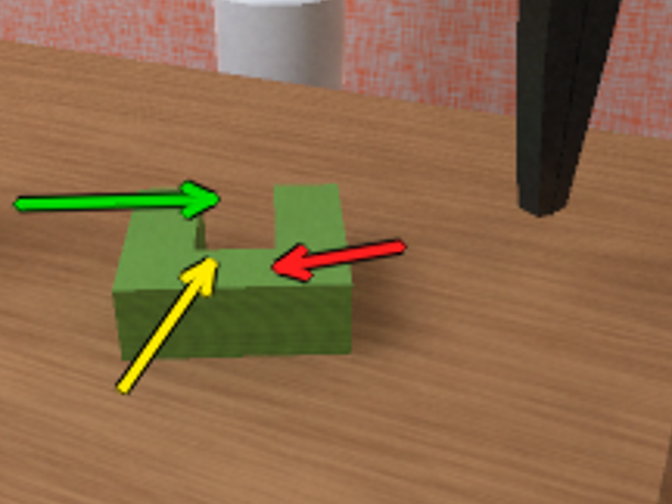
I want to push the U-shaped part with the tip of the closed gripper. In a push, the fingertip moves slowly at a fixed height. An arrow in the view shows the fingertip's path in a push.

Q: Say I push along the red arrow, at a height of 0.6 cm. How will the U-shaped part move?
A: It slides, and turns counterclockwise by about 15° (seen from above).
